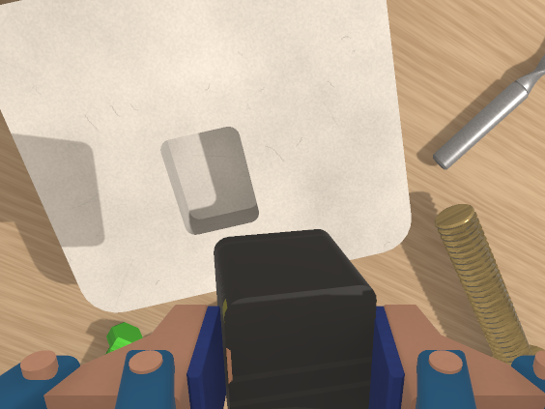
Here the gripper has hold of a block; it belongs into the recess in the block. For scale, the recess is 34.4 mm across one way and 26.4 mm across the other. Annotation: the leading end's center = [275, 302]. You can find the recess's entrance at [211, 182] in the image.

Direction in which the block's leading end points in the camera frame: [-0.22, -0.35, 0.91]
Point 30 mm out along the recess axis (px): [204, 213]
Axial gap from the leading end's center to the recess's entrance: 63.8 mm
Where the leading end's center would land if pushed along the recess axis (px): [264, 207]
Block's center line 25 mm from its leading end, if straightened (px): [283, 375]
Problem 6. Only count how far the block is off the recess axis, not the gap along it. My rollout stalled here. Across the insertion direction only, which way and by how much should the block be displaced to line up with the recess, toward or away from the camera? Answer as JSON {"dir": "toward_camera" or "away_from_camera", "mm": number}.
{"dir": "toward_camera", "mm": 8.1}
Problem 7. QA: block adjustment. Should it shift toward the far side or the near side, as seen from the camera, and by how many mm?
Near side, 8.1 mm
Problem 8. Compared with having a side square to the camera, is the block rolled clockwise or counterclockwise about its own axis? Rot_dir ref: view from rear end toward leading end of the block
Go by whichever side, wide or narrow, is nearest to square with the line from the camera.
Clockwise
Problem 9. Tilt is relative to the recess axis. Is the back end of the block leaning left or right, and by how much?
Right, 7°
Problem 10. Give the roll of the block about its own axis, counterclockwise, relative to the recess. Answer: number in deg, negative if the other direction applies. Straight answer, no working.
-12
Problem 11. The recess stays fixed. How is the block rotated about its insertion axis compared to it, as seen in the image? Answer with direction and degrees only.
clockwise 12 degrees
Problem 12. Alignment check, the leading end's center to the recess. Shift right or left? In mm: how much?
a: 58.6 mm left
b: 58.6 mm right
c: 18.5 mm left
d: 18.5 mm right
c
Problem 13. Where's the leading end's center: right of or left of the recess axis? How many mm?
Right, 18.5 mm
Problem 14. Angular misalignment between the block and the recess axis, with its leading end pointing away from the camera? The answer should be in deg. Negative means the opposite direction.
2
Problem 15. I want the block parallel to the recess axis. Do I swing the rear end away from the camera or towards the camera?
Away
